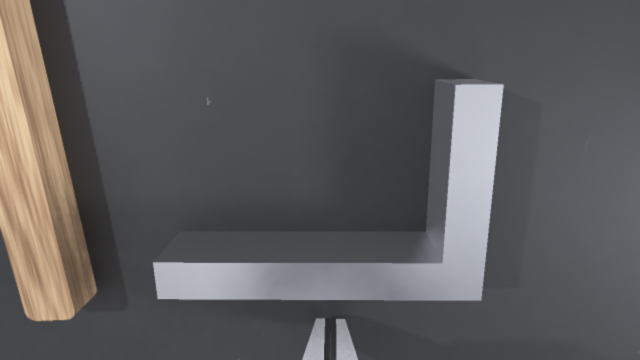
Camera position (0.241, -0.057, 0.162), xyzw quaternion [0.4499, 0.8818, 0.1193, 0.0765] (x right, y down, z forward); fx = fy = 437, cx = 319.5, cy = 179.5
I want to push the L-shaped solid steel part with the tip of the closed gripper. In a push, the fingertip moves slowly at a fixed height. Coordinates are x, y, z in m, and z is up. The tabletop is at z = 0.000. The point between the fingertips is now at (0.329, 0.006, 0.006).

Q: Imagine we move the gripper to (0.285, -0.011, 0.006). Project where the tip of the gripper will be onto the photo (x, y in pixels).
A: (361, 224)

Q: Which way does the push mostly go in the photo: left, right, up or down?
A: up

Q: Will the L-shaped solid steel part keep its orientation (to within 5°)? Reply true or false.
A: true

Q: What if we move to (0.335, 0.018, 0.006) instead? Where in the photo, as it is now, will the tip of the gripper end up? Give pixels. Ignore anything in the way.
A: (344, 353)

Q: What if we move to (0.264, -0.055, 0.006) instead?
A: (298, 111)
